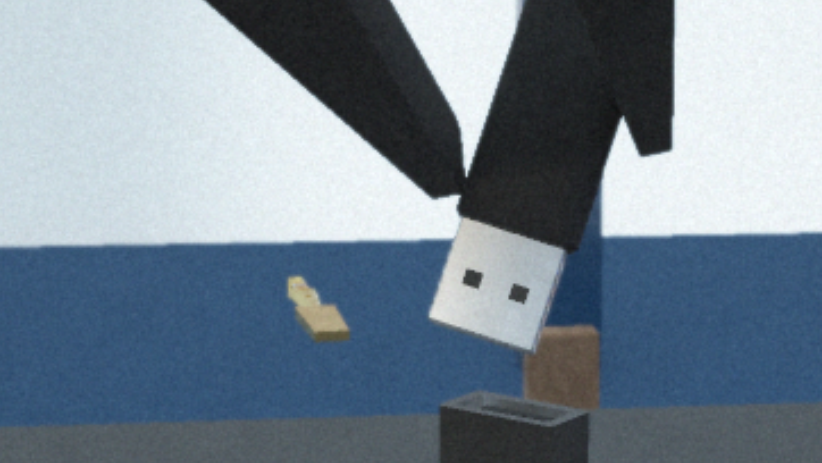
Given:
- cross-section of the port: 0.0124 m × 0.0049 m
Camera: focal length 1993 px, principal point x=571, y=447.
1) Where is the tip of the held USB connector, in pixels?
x=480, y=338
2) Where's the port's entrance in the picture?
x=513, y=408
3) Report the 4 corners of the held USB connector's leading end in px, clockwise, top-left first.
x=426, y=318, x=531, y=353, x=533, y=356, x=431, y=323
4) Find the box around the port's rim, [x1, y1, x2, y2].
[455, 394, 573, 421]
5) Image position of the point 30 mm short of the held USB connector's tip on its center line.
x=566, y=79
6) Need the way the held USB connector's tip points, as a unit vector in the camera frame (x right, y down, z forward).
[-0.31, 0.95, -0.03]
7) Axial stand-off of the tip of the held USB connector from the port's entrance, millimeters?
7.6 mm
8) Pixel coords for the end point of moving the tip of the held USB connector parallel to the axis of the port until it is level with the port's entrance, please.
x=481, y=405
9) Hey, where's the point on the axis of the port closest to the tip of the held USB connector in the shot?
x=513, y=340
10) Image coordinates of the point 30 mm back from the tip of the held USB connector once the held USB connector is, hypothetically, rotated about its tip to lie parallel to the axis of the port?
x=479, y=60
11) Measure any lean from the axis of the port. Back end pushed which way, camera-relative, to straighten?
Toward the camera.
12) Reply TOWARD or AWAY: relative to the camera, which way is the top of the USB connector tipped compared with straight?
AWAY
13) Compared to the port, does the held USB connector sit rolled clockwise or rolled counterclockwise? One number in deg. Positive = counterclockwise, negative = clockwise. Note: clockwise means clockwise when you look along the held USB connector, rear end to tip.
29
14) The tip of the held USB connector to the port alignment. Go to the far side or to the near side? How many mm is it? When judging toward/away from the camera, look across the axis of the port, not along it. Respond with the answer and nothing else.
Near side, 1.3 mm
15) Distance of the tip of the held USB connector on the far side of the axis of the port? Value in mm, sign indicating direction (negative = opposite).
1.3
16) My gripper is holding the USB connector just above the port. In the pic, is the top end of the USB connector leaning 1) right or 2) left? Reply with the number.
1
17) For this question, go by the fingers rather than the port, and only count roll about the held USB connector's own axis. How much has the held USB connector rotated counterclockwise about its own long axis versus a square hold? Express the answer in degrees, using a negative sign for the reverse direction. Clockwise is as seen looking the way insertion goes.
10
